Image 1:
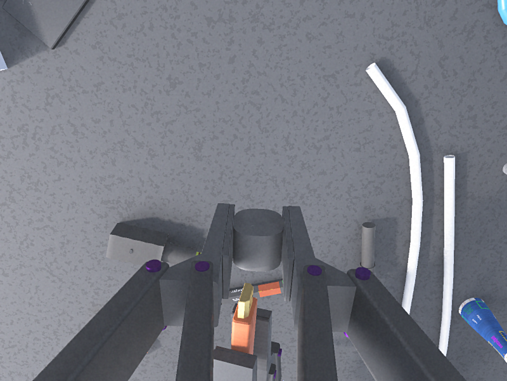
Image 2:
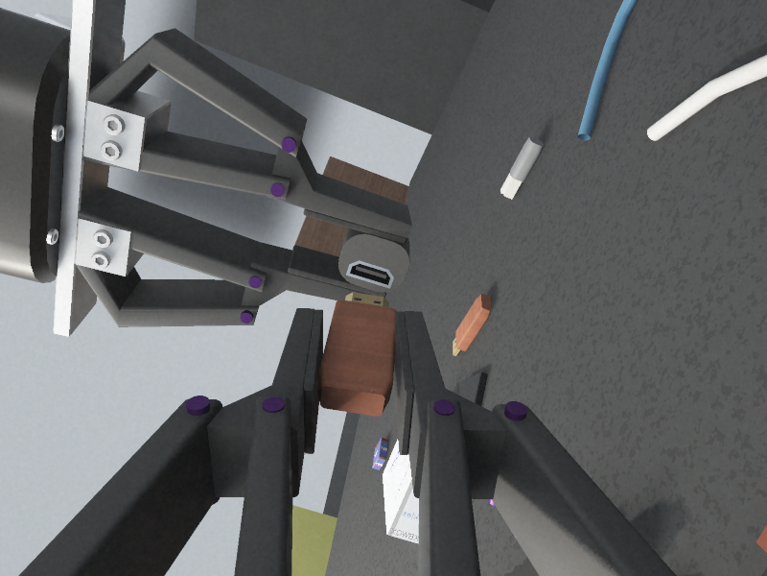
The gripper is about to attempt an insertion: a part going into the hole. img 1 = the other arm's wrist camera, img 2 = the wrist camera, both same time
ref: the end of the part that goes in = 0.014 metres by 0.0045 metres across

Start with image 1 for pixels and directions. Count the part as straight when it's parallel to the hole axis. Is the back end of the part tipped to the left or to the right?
left
